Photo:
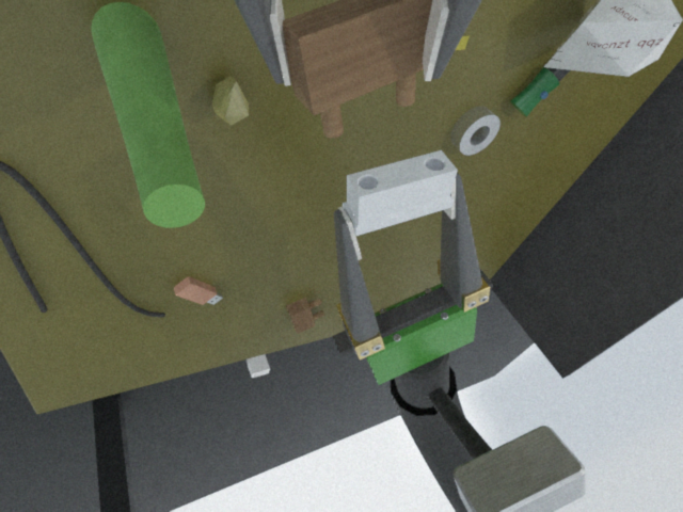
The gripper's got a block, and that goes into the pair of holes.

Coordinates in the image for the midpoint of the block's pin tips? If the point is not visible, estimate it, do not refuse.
(370, 117)
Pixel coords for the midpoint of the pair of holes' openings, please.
(402, 172)
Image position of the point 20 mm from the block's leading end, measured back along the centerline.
(367, 65)
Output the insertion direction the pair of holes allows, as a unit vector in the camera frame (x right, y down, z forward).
[0.01, 0.61, 0.79]
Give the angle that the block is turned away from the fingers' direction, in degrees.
19 deg
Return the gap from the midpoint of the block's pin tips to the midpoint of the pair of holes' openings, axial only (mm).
26.8 mm
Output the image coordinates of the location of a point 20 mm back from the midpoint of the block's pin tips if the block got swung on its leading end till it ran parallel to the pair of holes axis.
(372, 65)
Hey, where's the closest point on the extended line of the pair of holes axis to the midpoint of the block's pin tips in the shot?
(409, 118)
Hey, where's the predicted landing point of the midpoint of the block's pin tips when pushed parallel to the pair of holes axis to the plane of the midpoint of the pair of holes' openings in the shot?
(367, 171)
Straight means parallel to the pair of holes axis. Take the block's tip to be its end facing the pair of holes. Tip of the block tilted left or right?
Right
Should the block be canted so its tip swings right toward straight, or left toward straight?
Left
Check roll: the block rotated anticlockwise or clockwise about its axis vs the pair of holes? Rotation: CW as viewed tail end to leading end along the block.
anticlockwise
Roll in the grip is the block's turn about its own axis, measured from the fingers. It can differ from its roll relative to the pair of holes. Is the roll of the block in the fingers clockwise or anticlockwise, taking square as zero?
anticlockwise
